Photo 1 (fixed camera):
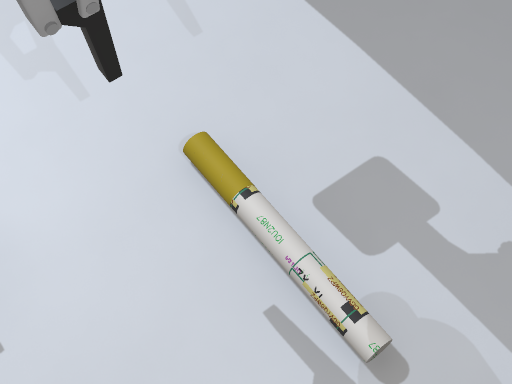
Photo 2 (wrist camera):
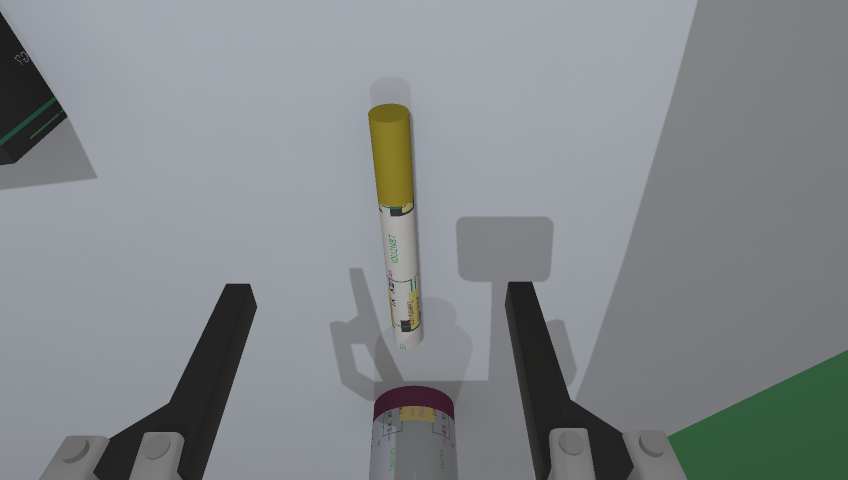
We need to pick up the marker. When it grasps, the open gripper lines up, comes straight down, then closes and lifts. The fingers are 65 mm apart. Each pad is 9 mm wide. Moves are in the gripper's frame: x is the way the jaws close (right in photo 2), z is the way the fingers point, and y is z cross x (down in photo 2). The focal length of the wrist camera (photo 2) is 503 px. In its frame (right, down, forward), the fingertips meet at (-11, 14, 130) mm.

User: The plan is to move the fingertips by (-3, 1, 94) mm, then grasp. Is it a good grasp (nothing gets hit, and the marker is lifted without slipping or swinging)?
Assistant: Yes
